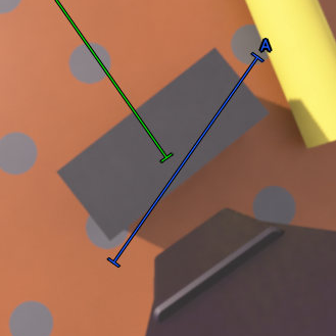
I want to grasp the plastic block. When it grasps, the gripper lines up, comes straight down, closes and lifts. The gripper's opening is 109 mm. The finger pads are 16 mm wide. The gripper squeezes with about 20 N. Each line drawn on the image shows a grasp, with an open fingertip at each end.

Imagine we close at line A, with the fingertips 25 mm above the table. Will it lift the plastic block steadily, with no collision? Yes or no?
Yes
